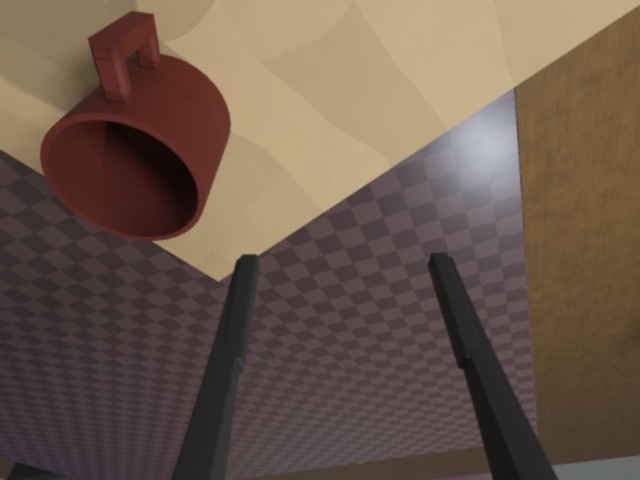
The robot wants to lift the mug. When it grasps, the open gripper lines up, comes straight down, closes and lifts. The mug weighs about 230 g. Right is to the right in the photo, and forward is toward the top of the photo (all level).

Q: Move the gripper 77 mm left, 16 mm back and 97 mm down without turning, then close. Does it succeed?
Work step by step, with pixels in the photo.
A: Open fingertips: (154, 163) and (263, 162)
Their height above the table: 56 mm
Way in: clear.
The fingers overlap it by 31 mm from their tips.
Width at the pads: 3 mm
Once gripped, the pads press on it head-on.
Weight: about 230 g
Center of mass: (154, 132), 40 mm horizontally from the middle of where it's gripped
The pads can hold that.
Answer: Yes.

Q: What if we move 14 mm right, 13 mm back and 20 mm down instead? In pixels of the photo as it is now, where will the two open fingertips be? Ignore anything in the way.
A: (298, 247) and (443, 246)

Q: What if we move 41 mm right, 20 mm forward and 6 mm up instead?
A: (370, 234) and (563, 232)

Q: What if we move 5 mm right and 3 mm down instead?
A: (272, 255) and (439, 253)

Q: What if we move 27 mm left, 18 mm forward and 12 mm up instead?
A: (168, 249) and (367, 247)

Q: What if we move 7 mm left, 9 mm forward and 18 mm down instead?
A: (245, 214) and (407, 212)

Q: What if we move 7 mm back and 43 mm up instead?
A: (246, 374) and (454, 372)

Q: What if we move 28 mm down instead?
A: (266, 215) and (414, 213)

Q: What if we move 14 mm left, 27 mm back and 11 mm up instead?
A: (230, 322) and (387, 320)
